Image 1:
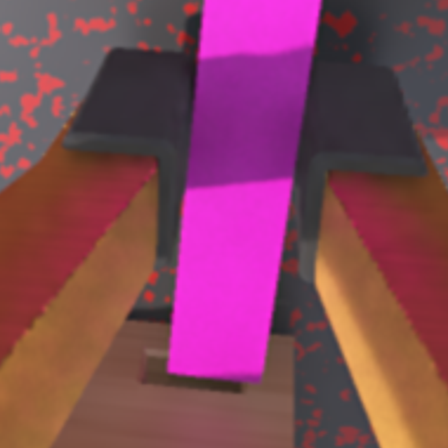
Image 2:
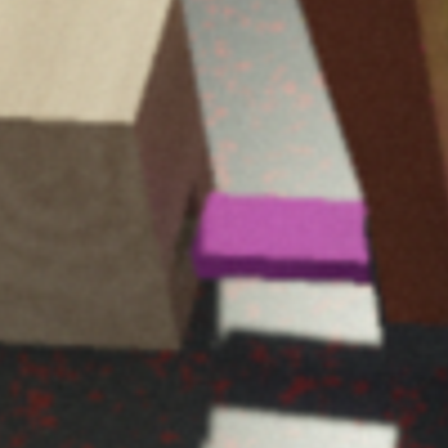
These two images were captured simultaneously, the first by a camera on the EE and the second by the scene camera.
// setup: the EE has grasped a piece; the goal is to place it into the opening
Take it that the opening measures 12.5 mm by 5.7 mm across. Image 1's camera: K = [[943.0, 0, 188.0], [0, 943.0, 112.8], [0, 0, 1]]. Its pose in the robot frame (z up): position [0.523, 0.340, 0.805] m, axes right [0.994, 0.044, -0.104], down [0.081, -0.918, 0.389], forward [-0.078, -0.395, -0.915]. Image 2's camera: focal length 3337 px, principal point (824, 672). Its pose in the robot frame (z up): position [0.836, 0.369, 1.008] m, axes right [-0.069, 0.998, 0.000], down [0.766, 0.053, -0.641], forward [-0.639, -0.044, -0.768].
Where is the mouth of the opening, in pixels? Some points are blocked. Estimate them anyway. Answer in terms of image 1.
(193, 370)
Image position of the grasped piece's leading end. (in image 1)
(215, 365)
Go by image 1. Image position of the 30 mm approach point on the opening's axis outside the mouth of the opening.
(205, 158)
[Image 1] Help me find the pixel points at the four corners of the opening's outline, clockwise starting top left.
(148, 351), (243, 361), (241, 390), (141, 380)
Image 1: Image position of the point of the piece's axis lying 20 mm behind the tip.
(232, 228)
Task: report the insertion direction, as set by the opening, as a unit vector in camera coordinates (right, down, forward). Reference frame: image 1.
[-0.04, 0.92, 0.40]
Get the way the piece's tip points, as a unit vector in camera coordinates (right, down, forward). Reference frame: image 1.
[-0.09, 0.89, 0.44]
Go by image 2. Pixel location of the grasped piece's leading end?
(203, 235)
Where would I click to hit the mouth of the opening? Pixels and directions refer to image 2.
(188, 232)
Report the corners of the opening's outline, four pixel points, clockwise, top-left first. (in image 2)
(194, 184), (200, 216), (182, 281), (175, 248)
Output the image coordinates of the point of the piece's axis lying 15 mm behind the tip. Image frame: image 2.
(316, 240)
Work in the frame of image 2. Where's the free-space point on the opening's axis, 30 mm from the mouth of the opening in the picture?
(414, 243)
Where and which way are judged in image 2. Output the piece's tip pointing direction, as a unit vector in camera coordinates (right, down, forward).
[-0.99, -0.06, 0.11]
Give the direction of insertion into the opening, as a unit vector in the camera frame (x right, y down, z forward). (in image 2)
[-1.00, -0.05, 0.04]
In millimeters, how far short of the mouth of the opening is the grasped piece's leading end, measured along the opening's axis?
3.0 mm
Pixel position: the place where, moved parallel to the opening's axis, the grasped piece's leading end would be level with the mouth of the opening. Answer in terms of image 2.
(181, 234)
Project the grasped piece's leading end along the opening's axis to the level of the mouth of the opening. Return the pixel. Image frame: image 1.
(213, 384)
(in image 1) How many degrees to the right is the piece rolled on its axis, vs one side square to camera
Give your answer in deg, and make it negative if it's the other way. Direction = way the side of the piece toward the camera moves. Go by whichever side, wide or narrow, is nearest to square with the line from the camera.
+1
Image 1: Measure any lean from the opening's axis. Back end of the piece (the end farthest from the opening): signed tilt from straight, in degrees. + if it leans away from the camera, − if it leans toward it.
-3°
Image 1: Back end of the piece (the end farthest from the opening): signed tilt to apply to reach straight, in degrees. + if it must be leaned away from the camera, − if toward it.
3°
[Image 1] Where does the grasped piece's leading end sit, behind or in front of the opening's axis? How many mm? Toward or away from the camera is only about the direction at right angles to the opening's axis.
2.4 mm in front
